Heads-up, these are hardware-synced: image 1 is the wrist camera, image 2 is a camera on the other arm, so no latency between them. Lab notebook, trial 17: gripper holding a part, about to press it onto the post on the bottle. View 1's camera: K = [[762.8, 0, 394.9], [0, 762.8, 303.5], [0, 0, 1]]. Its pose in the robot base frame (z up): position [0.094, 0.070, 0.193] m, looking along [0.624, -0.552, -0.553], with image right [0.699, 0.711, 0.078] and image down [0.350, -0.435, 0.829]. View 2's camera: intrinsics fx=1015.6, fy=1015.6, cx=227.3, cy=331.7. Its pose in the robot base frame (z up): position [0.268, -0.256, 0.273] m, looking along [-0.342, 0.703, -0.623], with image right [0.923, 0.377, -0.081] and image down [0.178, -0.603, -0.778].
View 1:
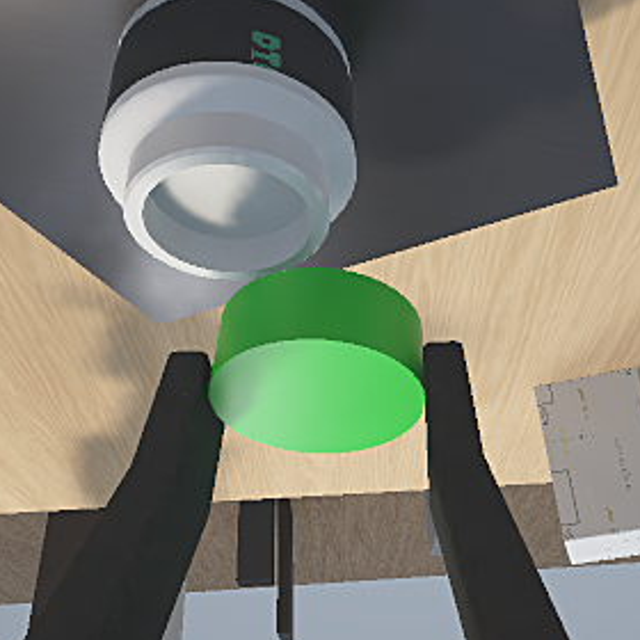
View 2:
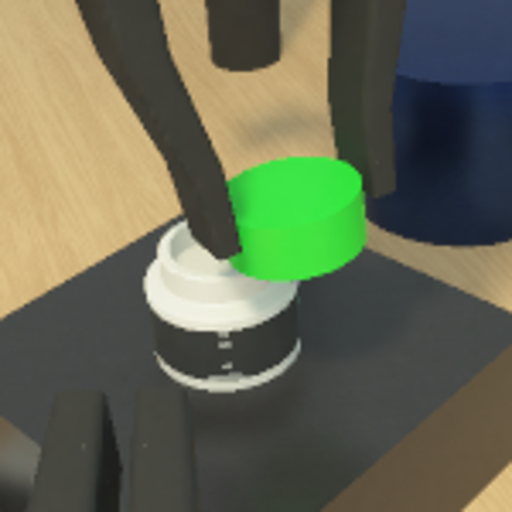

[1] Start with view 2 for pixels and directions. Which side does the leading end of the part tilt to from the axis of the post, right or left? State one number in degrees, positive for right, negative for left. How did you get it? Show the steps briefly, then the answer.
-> Leading end at (296, 241)
10 mm back along its center line: (290, 211)
If it were straight, that would be at (294, 212)
The difference has a component of 3.6 px left
At about 3.57 px/mm, that's 3.6 / 3.57 = 1.0 mm
Its tail end leans asin(1.0 / 10) = 6° that way, so its leading end points right
Answer: 6
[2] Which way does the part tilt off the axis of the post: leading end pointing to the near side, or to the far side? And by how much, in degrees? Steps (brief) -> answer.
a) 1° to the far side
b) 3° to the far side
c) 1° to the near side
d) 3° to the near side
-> Leading end at (296, 241)
10 mm back along its center line: (290, 211)
If it were straight, that would be at (294, 212)
The difference has a component of 1.1 px to the far side
At about 1.91 px/mm, that's 1.1 / 1.91 = 0.6 mm
Its tail end leans asin(0.6 / 10) = 3° that way, so its leading end points to the near side
Answer: d
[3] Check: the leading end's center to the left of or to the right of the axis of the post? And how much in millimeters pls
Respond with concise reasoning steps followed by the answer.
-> Leading end at (296, 241), post at (217, 243)
Gap along the axis ≈ 9.8 mm
Pushed straight on, it lands at (297, 269)
Its miss has a component of 77.3 px right
Scale that way ≈ 3.34 px/mm
Offset = 77.3 / 3.34 = 23.1 mm
Answer: Right, 23.1 mm
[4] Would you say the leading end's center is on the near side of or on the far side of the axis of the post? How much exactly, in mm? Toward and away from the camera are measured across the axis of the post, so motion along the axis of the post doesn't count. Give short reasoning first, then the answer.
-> View 2: leading end at (296, 241), post at (217, 243)
View 1: leading end at (322, 332), post at (228, 223)
Let g be the gap along the axis, d the offset away from view 2's camera, and s the offset to the right in view 2
s ≈ 23.1 mm
In view 2 it looks -1.9 mm out along the axis: 0.83 g + 0.55 d - 0.02 s = -1.9
In view 1 it looks 20.8 mm out along the axis: 0.77 g - 0.63 d + 0.11 s = 20.8
Solving: g = 9.7 mm, d = -17.2 mm
Answer: Near side, 17.2 mm
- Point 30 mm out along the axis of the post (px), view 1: (220, 365)
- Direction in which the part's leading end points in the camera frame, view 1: [-0.01, -0.78, 0.63]
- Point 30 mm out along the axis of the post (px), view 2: (208, 156)
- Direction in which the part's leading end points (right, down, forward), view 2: [0.18, 0.80, 0.57]
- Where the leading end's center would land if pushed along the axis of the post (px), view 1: (321, 293)
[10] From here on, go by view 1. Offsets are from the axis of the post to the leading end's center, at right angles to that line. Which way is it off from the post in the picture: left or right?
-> Right
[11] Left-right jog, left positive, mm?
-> 18.1 mm
